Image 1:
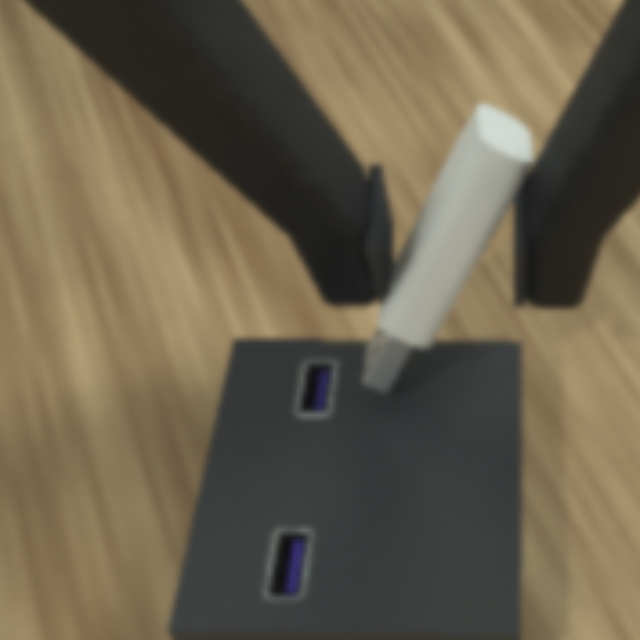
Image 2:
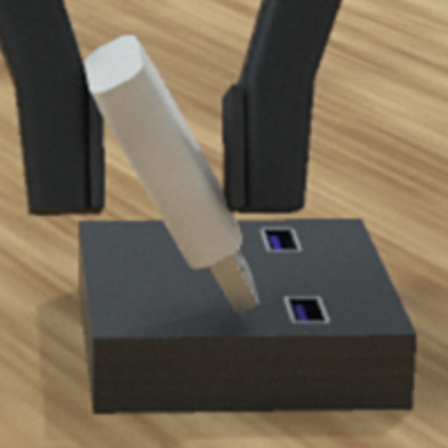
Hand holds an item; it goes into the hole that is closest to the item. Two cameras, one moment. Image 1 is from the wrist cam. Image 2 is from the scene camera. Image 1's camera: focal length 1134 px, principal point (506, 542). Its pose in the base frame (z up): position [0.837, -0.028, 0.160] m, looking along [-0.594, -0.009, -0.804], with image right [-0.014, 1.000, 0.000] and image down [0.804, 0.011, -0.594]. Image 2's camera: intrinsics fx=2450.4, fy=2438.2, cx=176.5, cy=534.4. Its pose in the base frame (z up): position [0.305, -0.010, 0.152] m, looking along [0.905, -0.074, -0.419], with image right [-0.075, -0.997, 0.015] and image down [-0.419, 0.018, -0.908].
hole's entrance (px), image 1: (316, 388)
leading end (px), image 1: (376, 370)
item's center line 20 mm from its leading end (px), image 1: (425, 280)
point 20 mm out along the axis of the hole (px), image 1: (300, 302)
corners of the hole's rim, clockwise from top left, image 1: (306, 362), (334, 363), (327, 414), (297, 414)
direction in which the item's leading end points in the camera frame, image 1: [-0.47, 0.66, 0.58]
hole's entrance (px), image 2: (306, 309)
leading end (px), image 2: (243, 293)
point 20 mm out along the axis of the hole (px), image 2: (310, 196)
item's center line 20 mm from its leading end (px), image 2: (191, 201)
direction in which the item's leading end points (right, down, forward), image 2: [0.44, 0.69, 0.57]
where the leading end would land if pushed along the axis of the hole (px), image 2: (243, 312)
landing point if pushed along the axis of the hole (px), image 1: (378, 384)
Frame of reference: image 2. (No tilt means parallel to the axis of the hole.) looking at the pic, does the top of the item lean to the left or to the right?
left
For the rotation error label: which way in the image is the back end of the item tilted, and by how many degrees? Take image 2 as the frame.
Left, 26°
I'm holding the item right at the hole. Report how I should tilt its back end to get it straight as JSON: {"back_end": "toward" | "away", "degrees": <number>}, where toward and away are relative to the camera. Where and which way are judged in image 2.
{"back_end": "away", "degrees": 16}
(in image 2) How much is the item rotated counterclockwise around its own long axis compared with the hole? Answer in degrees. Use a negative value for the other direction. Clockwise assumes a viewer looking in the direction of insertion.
0
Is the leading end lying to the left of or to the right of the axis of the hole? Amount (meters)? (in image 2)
left, 0.0107 m
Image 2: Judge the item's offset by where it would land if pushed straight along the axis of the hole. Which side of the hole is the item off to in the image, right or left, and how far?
Left, 10.7 mm
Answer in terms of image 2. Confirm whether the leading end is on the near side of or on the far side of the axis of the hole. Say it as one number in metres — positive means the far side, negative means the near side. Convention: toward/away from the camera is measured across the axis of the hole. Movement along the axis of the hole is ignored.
-0.0024
